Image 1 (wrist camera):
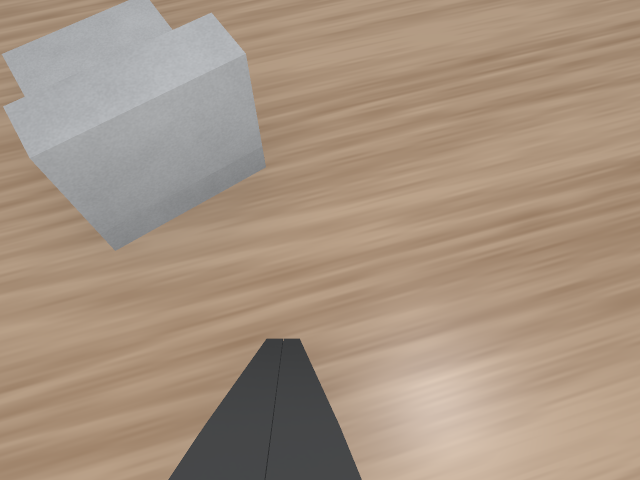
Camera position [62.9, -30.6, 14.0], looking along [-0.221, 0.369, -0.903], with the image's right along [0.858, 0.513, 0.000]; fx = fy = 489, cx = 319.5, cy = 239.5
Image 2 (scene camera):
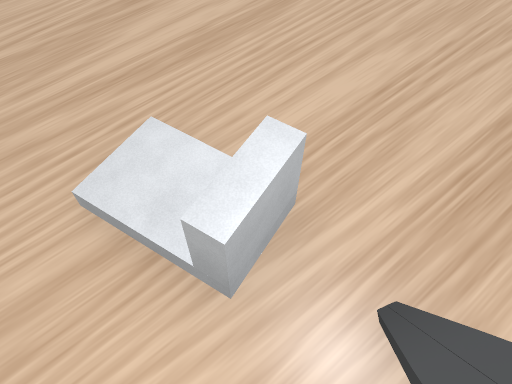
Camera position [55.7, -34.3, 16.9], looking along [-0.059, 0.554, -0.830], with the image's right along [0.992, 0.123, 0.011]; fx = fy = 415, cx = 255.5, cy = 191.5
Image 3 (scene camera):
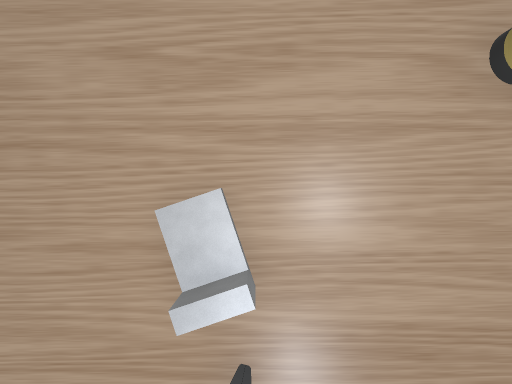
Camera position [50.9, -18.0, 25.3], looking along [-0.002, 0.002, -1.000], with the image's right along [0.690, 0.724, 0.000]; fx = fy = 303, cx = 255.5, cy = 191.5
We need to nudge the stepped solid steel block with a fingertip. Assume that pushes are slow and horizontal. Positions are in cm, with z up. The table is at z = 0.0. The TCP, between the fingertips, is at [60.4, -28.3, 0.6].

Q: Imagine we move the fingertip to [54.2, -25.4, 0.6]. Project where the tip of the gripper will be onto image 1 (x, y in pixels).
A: [173, 170]

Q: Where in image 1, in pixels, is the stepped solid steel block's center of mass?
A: [138, 116]

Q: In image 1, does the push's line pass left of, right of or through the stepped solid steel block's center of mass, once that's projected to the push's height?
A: Through it

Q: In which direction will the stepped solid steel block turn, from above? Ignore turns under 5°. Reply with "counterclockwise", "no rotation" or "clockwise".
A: no rotation

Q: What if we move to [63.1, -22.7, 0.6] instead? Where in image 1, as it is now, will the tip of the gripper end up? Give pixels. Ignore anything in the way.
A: [457, 232]

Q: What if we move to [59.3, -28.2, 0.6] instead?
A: [253, 319]
